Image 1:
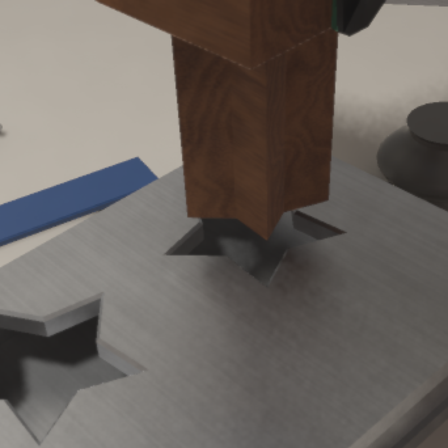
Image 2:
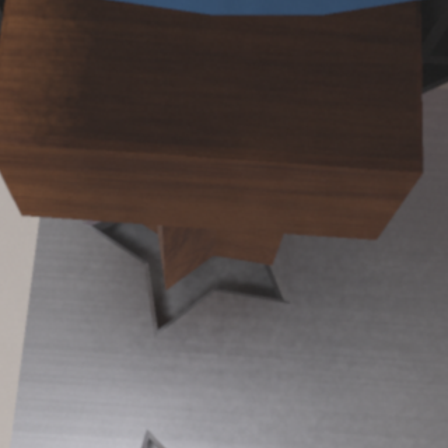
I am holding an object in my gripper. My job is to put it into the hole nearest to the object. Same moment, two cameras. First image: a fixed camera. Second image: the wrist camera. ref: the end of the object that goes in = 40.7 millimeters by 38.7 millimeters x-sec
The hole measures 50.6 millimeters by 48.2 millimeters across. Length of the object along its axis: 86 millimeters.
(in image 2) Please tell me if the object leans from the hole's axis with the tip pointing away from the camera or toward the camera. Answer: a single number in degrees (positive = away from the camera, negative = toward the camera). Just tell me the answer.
0.1

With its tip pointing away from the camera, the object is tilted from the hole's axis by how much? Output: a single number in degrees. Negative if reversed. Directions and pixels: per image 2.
0.1

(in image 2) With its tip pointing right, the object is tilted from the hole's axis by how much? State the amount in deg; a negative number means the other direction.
0.0

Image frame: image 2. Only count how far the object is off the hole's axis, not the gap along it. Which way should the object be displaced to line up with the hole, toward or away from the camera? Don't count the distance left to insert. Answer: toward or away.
toward
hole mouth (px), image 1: [250, 225]
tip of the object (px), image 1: [254, 198]
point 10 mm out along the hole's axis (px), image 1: [250, 197]
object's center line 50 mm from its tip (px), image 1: [251, 33]
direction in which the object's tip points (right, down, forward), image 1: [0.07, 0.71, 0.70]
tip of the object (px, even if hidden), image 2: [200, 211]
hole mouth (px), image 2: [199, 231]
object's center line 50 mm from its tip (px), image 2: [207, 104]
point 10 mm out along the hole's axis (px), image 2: [200, 216]
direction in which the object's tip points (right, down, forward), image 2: [-0.03, 0.28, 0.96]
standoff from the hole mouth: 8.8 mm
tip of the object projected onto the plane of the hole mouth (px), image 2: [199, 224]
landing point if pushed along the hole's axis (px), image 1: [255, 222]
